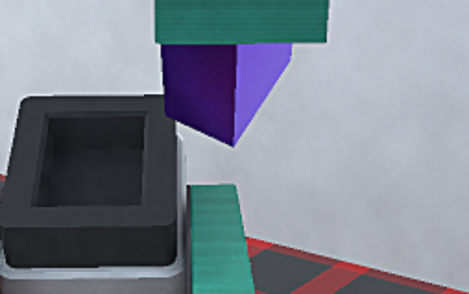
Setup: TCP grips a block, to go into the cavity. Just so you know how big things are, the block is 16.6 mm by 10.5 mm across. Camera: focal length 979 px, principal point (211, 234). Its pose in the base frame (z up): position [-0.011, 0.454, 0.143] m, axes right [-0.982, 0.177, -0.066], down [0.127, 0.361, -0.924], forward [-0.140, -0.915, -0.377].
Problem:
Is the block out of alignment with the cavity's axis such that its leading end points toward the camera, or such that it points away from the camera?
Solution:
Away
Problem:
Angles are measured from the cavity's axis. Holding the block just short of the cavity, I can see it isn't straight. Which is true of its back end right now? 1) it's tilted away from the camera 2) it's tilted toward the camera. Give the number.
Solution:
2
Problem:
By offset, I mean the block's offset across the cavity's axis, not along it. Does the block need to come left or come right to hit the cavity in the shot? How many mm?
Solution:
Left, 20 mm
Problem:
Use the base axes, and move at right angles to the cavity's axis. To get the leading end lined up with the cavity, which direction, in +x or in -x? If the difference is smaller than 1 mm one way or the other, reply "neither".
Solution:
+x
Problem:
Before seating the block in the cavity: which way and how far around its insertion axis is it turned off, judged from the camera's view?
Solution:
clockwise 30°
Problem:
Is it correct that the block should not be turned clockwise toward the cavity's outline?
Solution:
Yes
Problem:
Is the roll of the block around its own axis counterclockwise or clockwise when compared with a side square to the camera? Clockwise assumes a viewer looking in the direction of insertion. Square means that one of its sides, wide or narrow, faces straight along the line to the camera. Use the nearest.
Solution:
Clockwise
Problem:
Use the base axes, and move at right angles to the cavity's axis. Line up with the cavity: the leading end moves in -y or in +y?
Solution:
-y
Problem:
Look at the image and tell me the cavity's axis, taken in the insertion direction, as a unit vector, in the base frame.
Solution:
[0.00, -0.37, -0.93]
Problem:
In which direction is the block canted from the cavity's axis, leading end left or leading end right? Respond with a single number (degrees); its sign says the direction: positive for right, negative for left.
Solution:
+1
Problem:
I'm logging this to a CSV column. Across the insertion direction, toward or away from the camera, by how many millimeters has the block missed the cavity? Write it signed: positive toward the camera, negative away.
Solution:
7
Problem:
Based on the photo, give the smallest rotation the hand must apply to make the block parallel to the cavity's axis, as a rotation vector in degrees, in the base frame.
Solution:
[17, -3, 1]
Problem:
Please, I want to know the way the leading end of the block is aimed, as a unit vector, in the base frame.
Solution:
[-0.06, -0.63, -0.77]
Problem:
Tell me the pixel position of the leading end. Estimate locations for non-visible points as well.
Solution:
(228, 89)
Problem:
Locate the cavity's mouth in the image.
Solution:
(92, 156)
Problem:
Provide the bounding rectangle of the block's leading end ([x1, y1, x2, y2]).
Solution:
[169, 37, 286, 145]
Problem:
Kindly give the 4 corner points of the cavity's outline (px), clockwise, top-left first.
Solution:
(49, 114), (144, 113), (141, 202), (35, 203)
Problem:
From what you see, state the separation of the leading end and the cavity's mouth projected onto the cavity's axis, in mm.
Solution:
16 mm
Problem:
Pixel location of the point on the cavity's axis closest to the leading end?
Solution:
(83, 65)
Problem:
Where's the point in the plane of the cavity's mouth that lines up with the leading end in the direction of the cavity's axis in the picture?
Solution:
(226, 180)
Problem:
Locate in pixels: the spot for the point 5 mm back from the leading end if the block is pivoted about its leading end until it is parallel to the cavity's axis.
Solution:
(229, 58)
